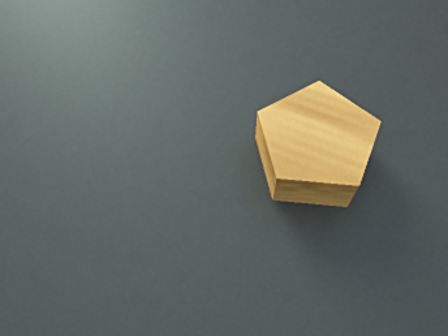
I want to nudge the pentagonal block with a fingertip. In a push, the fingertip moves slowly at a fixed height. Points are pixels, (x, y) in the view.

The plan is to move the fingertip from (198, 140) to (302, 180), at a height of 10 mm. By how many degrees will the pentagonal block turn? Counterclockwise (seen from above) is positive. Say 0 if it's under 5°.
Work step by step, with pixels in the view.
In the view, it goes mostly right.
The center of mass is at (314, 146).
The push's line passes below the center of mass.
Pushing right, below the center of mass, turns it counterclockwise.
Answer: 30
